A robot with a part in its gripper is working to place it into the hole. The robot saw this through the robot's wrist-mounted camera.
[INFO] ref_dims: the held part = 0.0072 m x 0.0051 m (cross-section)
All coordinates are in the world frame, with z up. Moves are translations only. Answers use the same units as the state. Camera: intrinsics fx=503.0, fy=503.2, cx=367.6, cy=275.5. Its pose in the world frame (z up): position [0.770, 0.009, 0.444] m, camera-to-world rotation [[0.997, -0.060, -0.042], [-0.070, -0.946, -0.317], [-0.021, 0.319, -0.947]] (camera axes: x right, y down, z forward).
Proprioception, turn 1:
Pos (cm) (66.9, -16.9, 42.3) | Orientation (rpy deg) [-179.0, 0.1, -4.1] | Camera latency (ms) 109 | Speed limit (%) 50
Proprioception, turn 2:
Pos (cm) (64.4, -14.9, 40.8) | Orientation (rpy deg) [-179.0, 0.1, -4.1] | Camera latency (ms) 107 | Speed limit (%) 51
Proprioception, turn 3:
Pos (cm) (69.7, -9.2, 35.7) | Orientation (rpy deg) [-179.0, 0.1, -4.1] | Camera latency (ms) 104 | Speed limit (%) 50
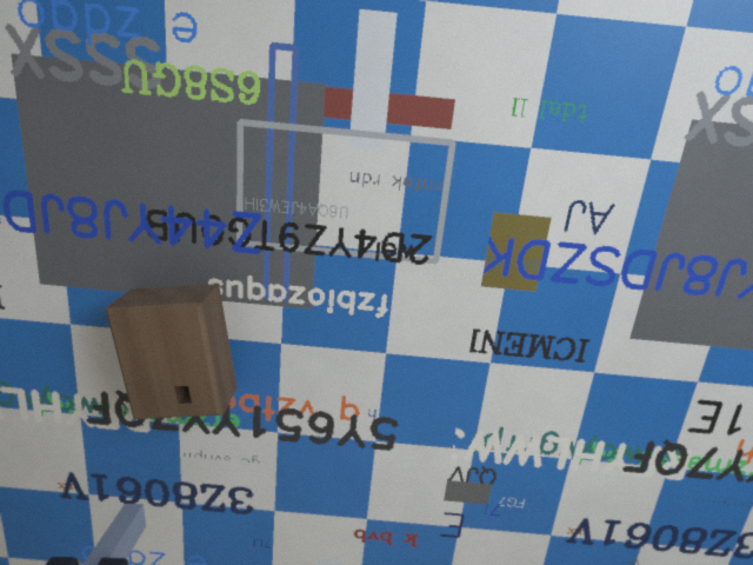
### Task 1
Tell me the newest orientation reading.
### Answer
[-179.0, 0.1, -4.1]

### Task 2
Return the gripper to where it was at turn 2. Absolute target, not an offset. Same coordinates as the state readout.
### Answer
(64.4, -14.9, 40.8)
